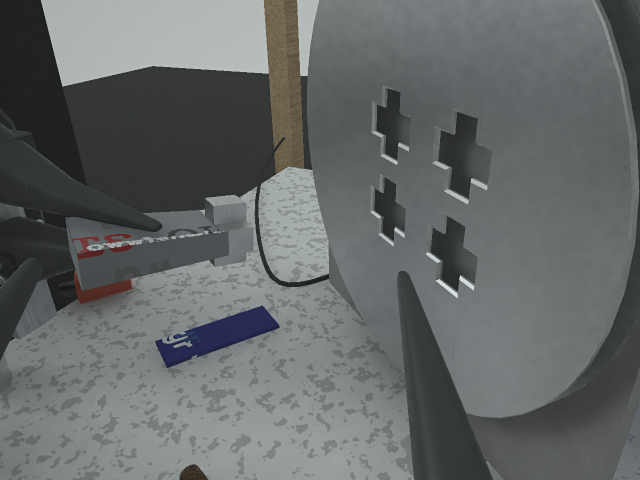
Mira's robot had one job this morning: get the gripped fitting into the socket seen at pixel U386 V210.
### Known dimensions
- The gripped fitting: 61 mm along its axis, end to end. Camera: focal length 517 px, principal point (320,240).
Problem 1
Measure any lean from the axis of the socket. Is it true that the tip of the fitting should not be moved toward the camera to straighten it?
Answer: No
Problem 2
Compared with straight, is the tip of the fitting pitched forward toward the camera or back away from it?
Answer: The tip is pitched back away from the camera.
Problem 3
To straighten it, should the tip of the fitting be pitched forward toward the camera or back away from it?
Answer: The tip should be pitched forward toward the camera.
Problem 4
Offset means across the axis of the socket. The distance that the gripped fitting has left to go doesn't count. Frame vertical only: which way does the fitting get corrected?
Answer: Toward the bottom
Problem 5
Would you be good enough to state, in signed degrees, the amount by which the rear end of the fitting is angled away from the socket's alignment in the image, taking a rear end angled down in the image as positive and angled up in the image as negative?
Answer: -4°
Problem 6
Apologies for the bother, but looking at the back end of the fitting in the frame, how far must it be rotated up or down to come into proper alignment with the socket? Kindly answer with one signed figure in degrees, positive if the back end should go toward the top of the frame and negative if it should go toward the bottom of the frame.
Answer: -4°
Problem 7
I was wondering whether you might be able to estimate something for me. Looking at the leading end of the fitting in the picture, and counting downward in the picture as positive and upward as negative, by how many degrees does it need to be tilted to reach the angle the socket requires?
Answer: -4°
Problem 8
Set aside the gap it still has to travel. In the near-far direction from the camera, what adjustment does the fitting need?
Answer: Move it nearer the camera.
